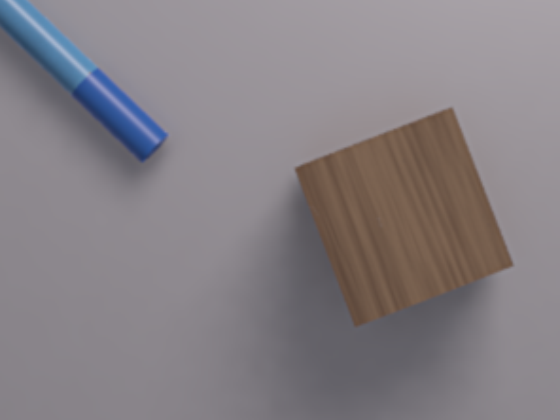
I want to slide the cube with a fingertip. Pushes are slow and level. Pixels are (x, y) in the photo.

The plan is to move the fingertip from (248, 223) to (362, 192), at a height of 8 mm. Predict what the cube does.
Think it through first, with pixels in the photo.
In the photo, it goes mostly right.
The center of mass is at (402, 212).
The push's line passes above the center of mass.
Pushing right, above the center of mass, turns it clockwise.
Answer: It slides, and turns clockwise by about 25° (seen from above).
